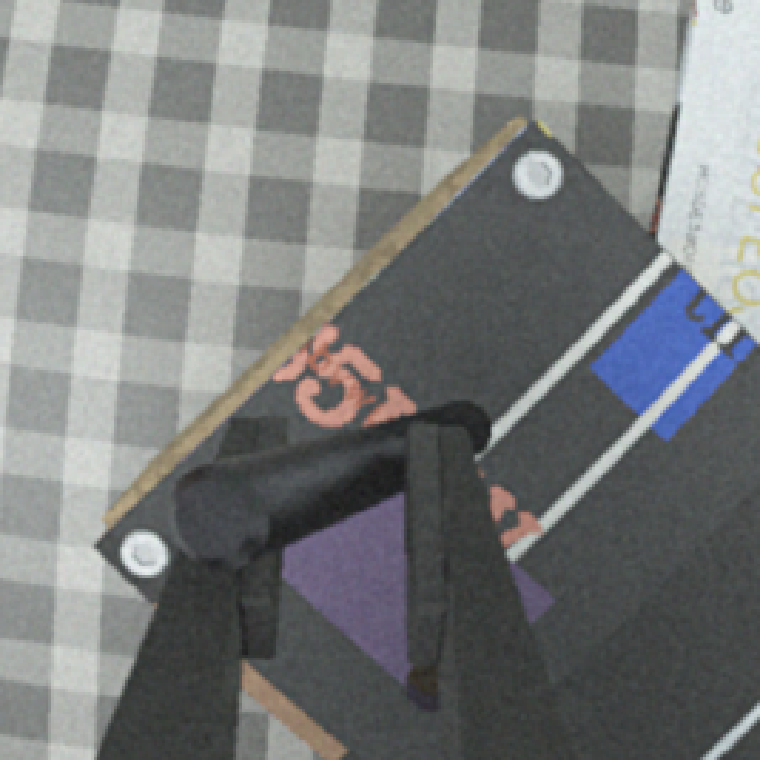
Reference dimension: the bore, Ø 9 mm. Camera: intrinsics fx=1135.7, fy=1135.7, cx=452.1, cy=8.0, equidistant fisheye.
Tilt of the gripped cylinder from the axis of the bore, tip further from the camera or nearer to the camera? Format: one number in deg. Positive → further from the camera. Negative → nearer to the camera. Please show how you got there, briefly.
Tip at (464, 429)
50 mm back along its center line: (287, 494)
If it were straight, that would be at (534, 551)
The difference has a component of 106.4 px nearer to the camera
At about 13.93 px/mm, that's 106.4 / 13.93 = 7.6 mm
Its tail end leans asin(7.6 / 50) = 9° that way, so its tip points further from the camera
Answer: 9
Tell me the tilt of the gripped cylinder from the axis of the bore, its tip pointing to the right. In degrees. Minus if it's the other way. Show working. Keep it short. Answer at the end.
Tip at (464, 429)
50 mm back along its center line: (287, 494)
If it were straight, that would be at (534, 551)
The difference has a component of 224.4 px to the left
At about 14.79 px/mm, that's 224.4 / 14.79 = 15.2 mm
Its tail end leans asin(15.2 / 50) = 18° that way, so its tip points to the right
Answer: 18
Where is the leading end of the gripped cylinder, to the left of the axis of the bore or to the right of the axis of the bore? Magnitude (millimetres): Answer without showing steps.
11.8 mm right
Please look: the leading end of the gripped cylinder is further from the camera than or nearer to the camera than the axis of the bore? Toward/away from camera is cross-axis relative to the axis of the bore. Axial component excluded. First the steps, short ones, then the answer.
Tip at (464, 429), bore at (437, 685)
Gap along the axis ≈ 26.5 mm
Pushed straight in, it lands at (446, 396)
Its miss has a component of 278.8 px nearer to the camera
Scale that way ≈ 6.93 px/mm
Offset = 278.8 / 6.93 = 40.2 mm
Answer: nearer
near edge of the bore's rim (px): (429, 657)
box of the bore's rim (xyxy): [405, 656, 470, 713]
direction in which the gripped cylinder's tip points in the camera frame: [0.25, 0.26, 0.93]
